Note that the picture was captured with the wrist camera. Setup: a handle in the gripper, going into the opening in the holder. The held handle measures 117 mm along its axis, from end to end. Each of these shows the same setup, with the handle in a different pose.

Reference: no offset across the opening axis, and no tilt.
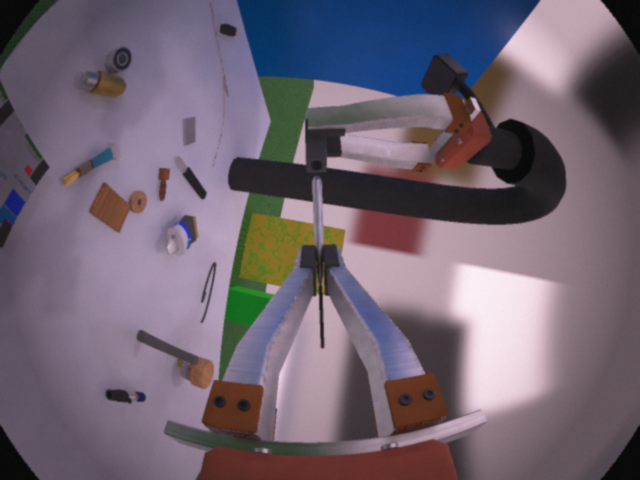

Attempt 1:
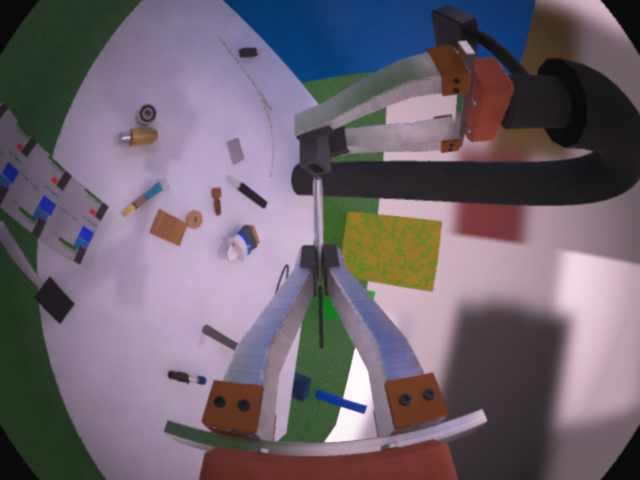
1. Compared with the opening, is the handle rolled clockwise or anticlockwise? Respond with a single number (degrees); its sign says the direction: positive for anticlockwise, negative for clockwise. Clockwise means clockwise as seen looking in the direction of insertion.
-25
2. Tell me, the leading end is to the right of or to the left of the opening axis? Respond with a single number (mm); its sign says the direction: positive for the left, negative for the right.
-1.0
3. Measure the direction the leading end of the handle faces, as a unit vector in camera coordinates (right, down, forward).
[-0.03, -0.99, 0.16]
